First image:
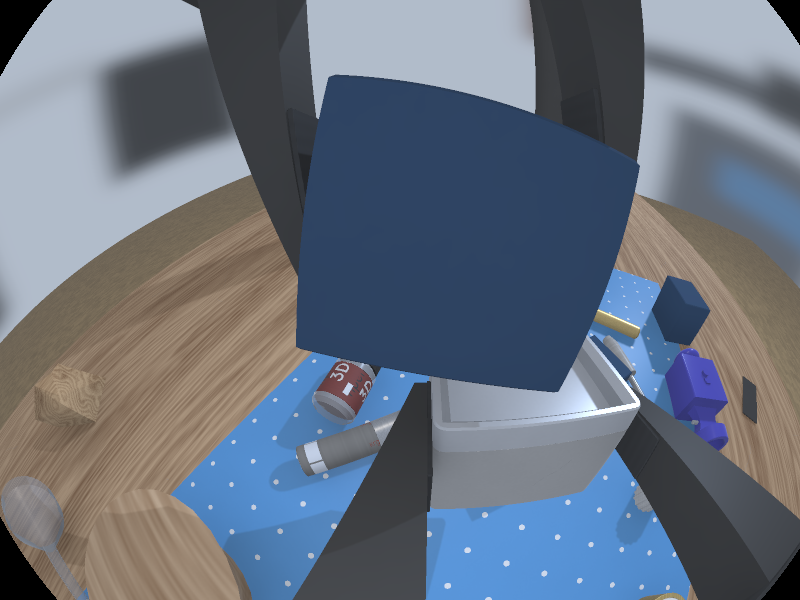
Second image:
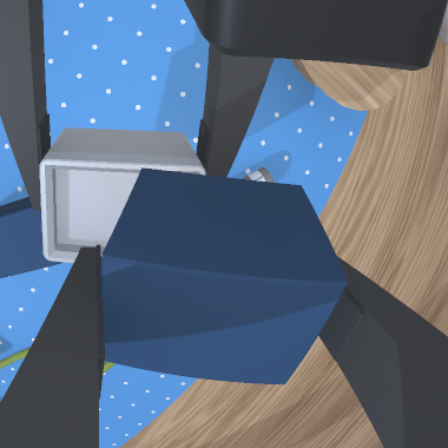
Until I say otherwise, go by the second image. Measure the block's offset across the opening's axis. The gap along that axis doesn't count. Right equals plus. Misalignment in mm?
25.4 mm
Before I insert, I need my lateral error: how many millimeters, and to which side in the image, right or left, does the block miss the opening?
25.4 mm, right
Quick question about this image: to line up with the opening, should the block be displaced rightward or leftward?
It should be displaced leftward.
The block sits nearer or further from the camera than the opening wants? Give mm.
Nearer, 0.9 mm.
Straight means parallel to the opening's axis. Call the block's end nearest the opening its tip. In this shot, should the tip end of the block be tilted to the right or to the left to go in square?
It should be tilted to the left.
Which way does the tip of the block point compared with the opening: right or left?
Right
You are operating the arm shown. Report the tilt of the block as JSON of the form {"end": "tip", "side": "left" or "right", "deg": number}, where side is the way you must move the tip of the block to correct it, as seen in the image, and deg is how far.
{"end": "tip", "side": "left", "deg": 12}
